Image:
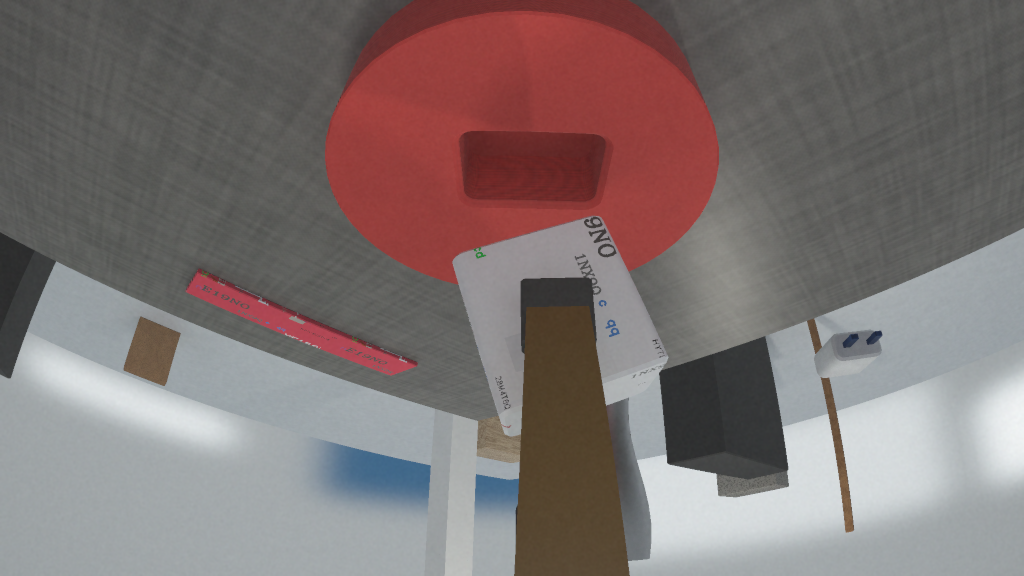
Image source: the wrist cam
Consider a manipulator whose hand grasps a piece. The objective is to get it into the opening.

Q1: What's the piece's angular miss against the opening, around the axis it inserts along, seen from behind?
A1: 3 degrees counterclockwise

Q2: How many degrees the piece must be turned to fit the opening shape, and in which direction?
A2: 3° clockwise

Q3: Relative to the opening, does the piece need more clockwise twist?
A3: Yes.

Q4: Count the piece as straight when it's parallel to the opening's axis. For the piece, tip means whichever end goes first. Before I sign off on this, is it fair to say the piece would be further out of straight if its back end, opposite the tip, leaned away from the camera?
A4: Yes

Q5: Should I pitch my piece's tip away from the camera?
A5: Yes.

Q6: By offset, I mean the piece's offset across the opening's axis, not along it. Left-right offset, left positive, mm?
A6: 0.9 mm

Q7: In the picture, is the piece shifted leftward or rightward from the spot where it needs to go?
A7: It's shifted leftward.

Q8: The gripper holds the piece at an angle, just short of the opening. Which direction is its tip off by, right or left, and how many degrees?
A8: Left, 18 degrees

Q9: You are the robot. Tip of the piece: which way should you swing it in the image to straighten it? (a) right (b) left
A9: a

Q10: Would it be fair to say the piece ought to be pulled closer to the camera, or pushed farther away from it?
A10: pulled

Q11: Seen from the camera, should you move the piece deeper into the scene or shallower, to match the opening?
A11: Shallower
